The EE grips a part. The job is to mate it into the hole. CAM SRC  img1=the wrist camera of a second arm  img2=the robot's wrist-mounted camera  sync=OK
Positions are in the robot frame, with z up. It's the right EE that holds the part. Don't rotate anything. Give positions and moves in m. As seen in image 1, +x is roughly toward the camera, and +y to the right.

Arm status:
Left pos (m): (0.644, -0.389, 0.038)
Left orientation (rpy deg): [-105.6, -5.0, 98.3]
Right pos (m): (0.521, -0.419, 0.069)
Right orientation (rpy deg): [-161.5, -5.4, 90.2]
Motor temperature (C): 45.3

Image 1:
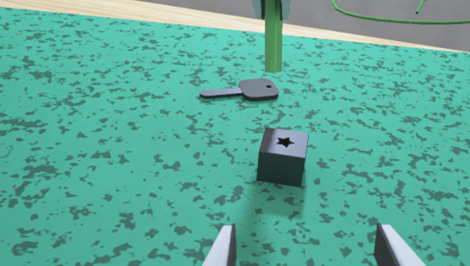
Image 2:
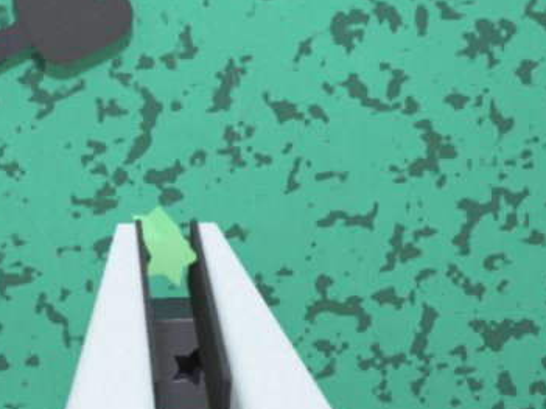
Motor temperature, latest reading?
45.3 C
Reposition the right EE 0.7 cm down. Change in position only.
(0.000, 0.000, -0.007)
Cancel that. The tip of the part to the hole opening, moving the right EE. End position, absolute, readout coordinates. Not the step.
(0.557, -0.406, 0.049)
